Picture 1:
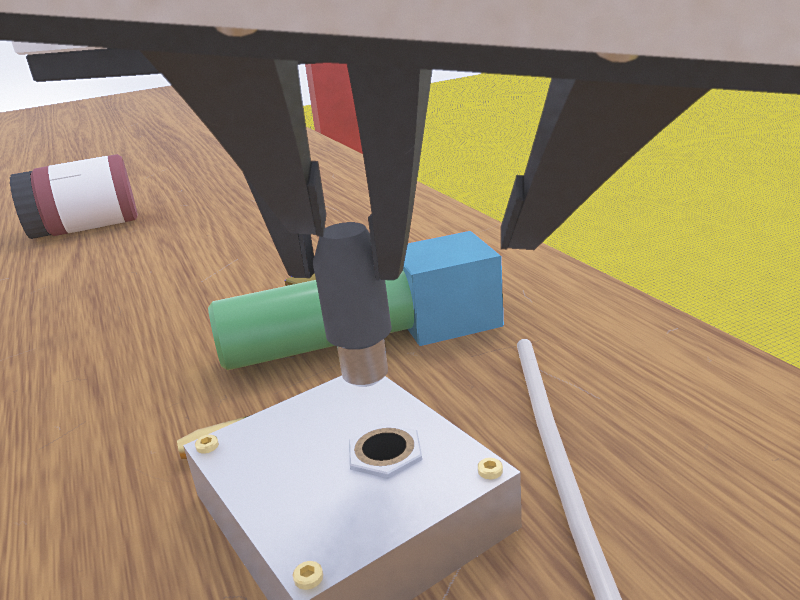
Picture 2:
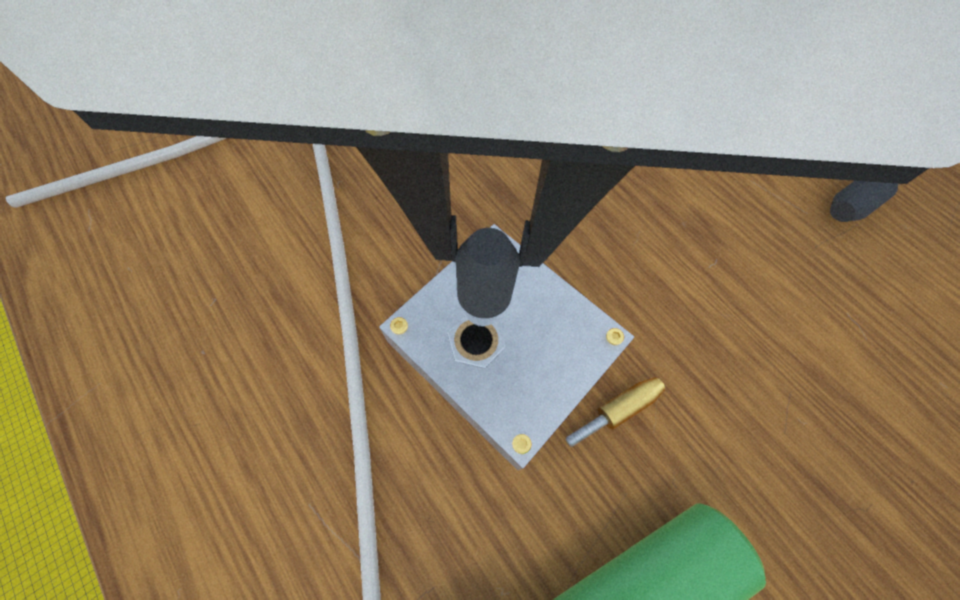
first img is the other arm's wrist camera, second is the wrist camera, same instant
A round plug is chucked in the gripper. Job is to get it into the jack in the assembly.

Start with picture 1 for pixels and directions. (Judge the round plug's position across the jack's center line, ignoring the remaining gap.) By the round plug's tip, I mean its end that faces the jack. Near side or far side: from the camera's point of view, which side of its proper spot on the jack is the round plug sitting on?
Near side
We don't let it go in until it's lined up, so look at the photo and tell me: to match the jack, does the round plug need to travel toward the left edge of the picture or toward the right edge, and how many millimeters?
Toward the right edge, 2.4 mm
